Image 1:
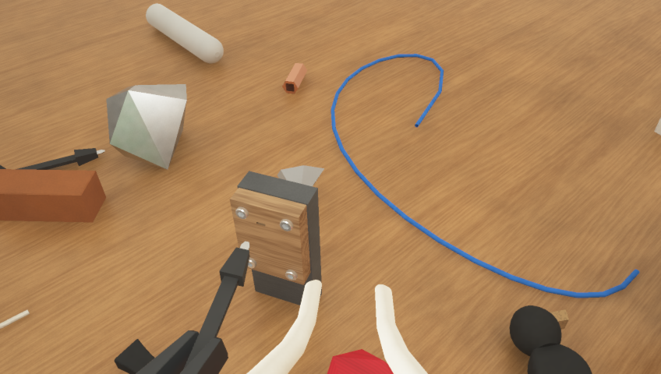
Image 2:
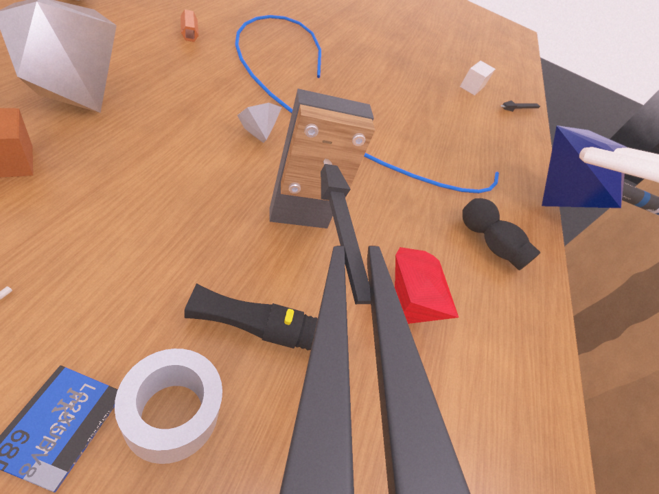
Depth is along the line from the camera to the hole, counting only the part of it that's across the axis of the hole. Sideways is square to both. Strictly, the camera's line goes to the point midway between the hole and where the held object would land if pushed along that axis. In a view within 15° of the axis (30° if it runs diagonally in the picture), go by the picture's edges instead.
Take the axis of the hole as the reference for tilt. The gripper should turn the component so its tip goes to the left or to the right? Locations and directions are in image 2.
So the tip goes to the right.
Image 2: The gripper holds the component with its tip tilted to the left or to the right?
The tip is tilted to the left.
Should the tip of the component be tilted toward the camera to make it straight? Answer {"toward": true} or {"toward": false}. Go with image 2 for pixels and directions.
{"toward": false}
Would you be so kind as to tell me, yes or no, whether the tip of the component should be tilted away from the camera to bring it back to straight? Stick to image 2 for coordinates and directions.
Yes
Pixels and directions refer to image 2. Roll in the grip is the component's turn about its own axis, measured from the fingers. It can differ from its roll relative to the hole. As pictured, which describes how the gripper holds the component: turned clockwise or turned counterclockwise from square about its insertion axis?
It's held turned clockwise from square.
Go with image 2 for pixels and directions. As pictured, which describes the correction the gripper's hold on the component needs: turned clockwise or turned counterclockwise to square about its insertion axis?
It needs to be turned counterclockwise.
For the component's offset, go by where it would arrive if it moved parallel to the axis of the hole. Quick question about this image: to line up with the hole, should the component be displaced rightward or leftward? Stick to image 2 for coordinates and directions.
It should be displaced rightward.
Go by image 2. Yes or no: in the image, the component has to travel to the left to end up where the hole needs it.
No
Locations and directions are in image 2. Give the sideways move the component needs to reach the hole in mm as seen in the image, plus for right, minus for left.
+1 mm
